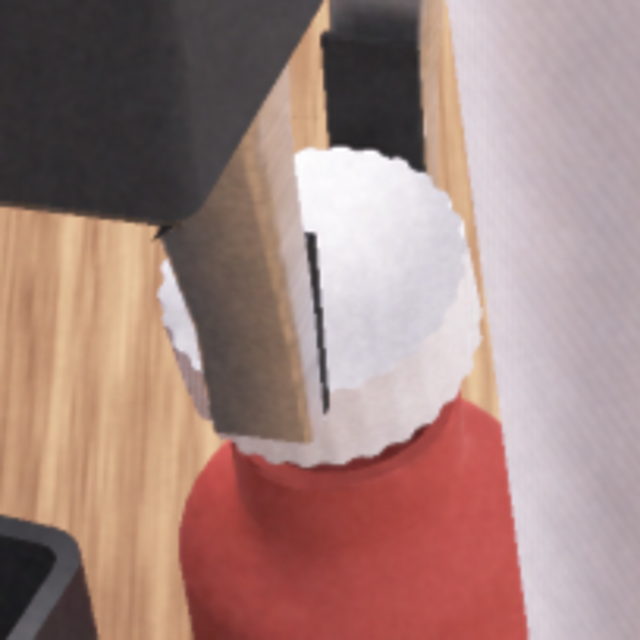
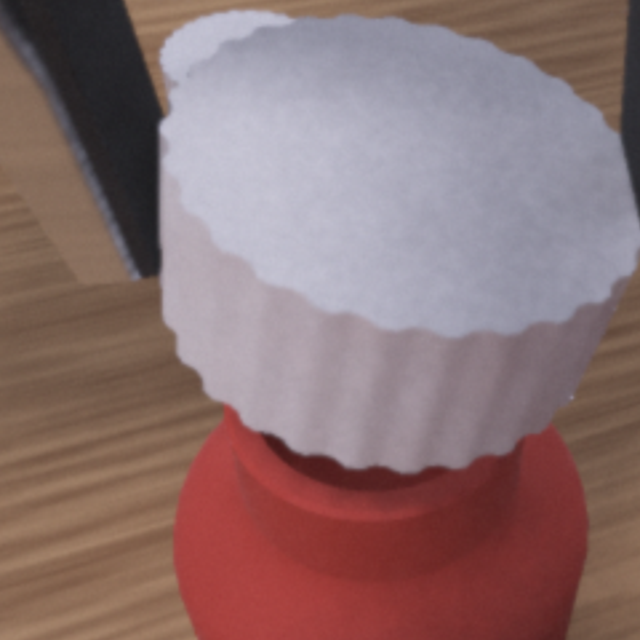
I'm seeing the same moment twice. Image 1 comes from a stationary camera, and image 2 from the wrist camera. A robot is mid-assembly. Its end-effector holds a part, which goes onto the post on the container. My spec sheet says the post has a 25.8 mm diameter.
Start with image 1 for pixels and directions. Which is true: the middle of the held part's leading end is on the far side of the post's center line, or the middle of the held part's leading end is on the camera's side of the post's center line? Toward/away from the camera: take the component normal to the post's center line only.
camera's side
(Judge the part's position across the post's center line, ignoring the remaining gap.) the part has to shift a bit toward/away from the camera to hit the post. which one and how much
away, 0.8 mm
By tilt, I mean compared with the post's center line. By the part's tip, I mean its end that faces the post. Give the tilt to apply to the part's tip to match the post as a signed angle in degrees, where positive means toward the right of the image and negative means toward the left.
-4°
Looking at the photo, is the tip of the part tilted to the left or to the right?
To the right.
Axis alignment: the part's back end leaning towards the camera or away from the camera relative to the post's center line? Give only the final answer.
towards
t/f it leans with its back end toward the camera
true
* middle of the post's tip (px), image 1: (344, 401)
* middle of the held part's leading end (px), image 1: (333, 338)
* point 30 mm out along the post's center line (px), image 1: (320, 210)
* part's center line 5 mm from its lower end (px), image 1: (326, 313)
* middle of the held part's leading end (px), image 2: (385, 292)
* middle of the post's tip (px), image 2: (378, 385)
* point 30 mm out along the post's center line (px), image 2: (362, 78)
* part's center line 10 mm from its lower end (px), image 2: (409, 192)
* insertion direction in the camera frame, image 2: [-0.05, 0.68, 0.73]
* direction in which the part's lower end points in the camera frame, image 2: [-0.24, 0.66, 0.71]
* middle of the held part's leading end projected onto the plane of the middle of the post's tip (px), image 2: (389, 384)
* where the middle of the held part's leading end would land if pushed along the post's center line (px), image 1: (342, 407)
